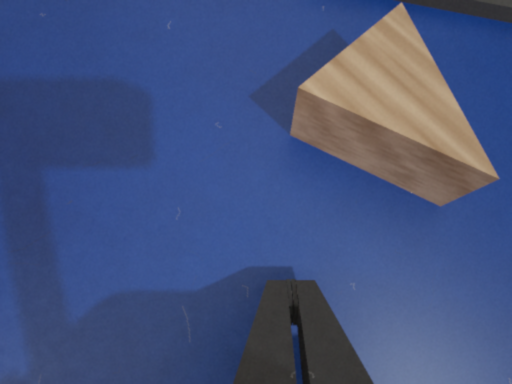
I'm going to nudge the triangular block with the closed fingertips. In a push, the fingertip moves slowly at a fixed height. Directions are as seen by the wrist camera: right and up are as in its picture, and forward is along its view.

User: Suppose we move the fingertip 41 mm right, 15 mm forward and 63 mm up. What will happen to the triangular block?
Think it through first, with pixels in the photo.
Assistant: The push goes from [290, 288] to [384, 129].
In the photo, it goes mostly up.
The center of mass is at [379, 113]. Projected to the push's height, it's at [373, 122].
The push's line passes right of the center of mass.
Pushing up, right of the center of mass, turns it counterclockwise.
Answer: It slides, and turns counterclockwise by about 30° (seen from above).
